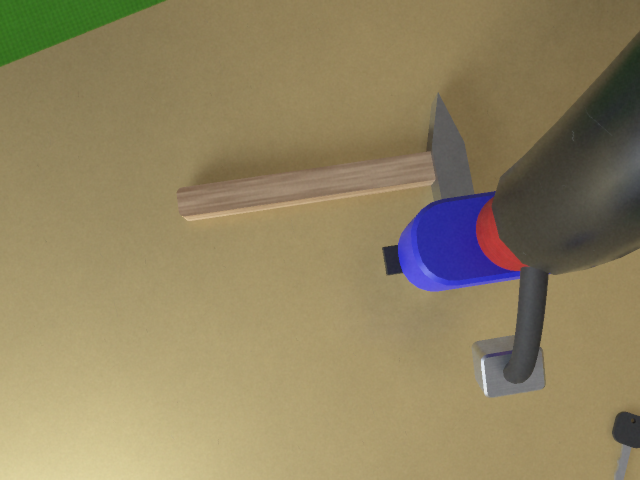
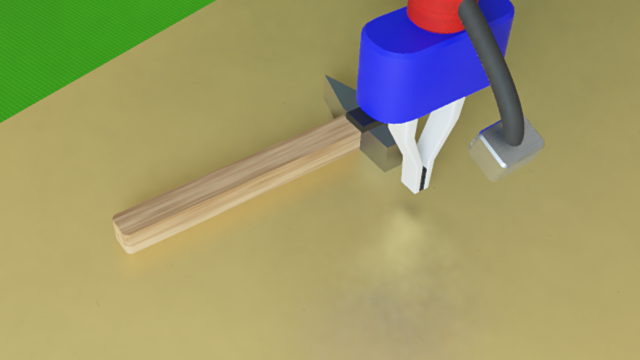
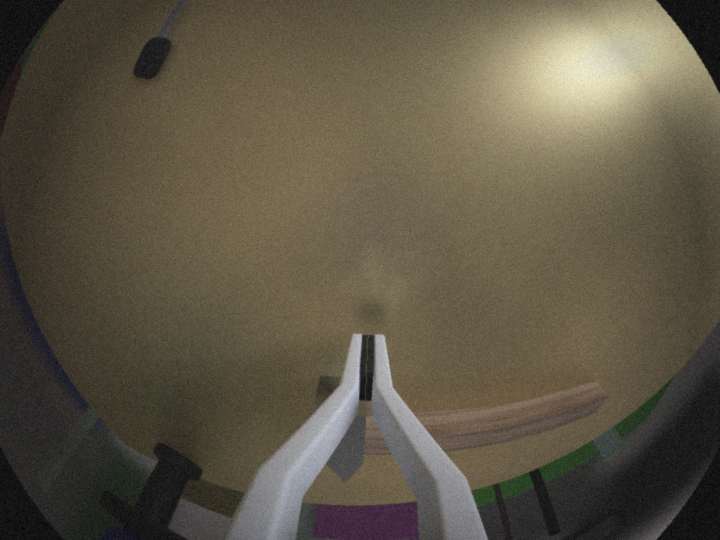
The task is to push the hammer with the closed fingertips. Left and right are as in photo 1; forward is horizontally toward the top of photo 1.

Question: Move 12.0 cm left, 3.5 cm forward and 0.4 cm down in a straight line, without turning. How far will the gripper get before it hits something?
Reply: All the way
